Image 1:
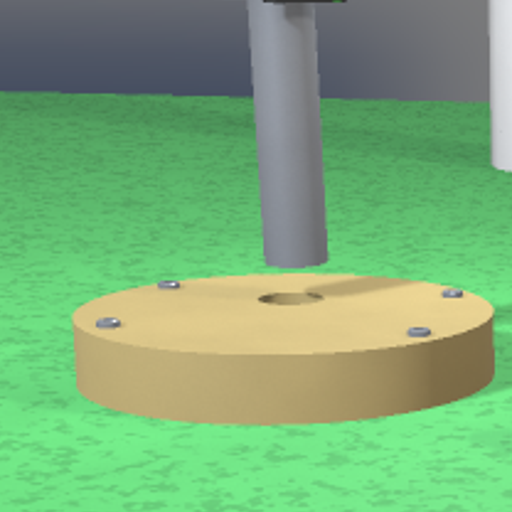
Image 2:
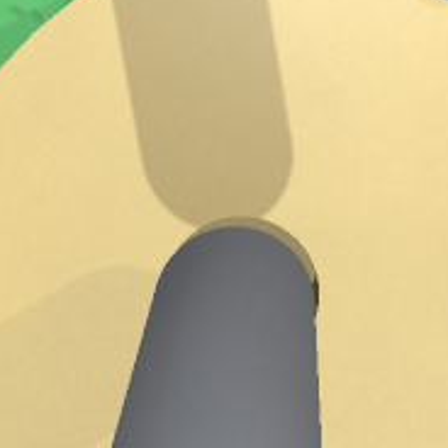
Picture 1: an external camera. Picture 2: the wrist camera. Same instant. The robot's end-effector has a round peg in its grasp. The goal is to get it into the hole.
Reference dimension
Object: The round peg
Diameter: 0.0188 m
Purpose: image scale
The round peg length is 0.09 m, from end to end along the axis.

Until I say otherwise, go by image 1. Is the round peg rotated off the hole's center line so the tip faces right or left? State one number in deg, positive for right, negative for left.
1
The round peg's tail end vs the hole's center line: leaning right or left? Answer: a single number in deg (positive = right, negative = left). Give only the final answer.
-1
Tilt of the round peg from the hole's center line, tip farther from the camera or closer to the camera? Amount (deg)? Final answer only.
farther, 3°
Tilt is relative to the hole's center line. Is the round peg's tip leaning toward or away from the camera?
It's leaning away from the camera.
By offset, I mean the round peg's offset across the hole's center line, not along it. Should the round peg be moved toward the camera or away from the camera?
toward the camera
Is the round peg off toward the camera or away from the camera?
away from the camera
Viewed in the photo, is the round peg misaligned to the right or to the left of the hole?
Right
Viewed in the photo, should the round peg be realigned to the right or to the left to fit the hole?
Left
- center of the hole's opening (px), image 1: (291, 298)
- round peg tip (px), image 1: (296, 261)
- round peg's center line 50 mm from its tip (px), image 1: (286, 99)
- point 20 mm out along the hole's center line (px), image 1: (289, 234)
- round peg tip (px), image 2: (234, 305)
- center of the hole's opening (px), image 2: (241, 293)
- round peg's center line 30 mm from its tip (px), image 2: (221, 423)
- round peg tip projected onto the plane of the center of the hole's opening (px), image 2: (240, 275)
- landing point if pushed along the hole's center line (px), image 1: (297, 297)
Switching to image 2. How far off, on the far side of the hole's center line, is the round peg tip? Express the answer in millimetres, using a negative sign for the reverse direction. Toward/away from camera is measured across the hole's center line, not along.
-2.3
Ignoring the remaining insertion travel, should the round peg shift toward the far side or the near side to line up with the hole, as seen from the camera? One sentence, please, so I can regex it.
It should shift toward the far side.
